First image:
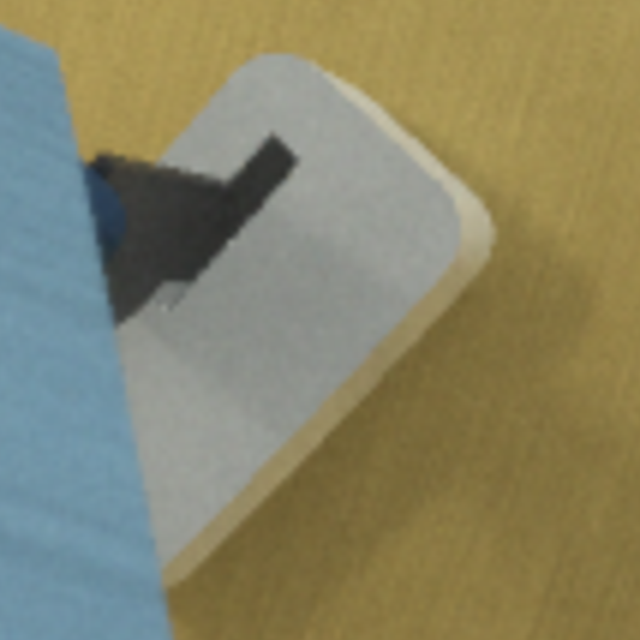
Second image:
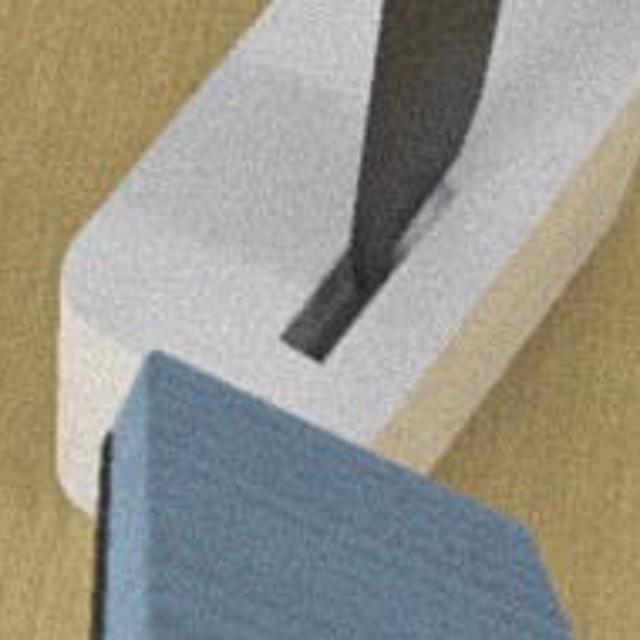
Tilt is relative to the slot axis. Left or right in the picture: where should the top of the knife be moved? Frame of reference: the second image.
Right
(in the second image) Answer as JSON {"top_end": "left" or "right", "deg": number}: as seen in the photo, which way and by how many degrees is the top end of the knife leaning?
{"top_end": "left", "deg": 2.8}
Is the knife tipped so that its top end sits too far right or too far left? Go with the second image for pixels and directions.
left
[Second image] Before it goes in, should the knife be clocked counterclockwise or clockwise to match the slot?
clockwise
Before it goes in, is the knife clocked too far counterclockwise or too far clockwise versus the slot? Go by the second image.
counterclockwise
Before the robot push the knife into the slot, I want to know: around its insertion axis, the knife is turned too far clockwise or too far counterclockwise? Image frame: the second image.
Too far counterclockwise
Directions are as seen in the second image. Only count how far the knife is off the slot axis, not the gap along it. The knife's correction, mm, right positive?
-3 mm
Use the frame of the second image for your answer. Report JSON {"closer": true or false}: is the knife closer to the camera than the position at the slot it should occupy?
{"closer": false}
